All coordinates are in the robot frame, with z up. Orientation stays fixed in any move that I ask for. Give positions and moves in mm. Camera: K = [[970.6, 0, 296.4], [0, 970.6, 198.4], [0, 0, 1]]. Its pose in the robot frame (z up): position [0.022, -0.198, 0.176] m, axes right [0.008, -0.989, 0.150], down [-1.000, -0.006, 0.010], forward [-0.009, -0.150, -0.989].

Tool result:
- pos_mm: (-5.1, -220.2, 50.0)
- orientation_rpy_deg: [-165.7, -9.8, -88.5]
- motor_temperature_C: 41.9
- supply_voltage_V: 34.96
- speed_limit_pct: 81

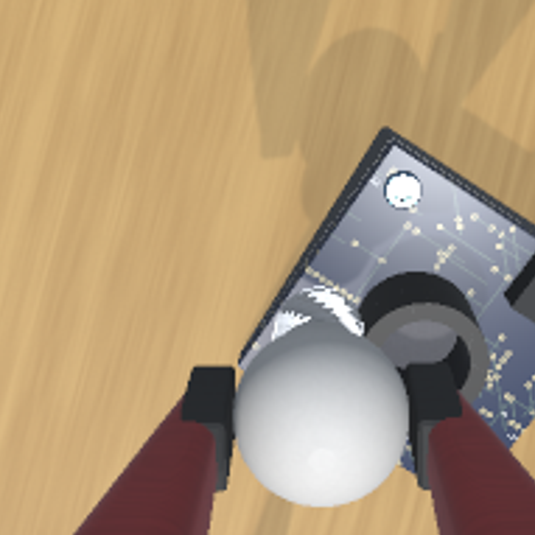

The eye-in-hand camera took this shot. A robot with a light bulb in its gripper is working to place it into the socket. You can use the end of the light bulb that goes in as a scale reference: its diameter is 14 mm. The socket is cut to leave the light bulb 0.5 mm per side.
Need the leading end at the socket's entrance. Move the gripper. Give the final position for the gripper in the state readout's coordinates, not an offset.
(-11.4, -237.4, 49.5)
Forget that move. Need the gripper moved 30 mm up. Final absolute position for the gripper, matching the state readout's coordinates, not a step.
(-5.1, -220.2, 80.0)
